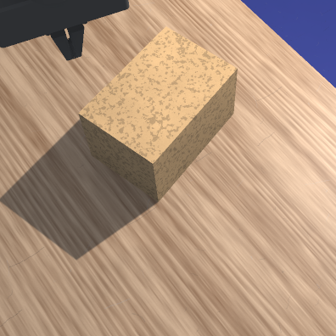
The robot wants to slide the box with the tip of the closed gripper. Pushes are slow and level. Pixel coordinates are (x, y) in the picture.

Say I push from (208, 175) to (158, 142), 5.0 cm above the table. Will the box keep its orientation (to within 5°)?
No

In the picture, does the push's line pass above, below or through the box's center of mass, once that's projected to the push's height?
Below it

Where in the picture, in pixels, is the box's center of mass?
(162, 113)

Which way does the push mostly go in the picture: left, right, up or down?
left
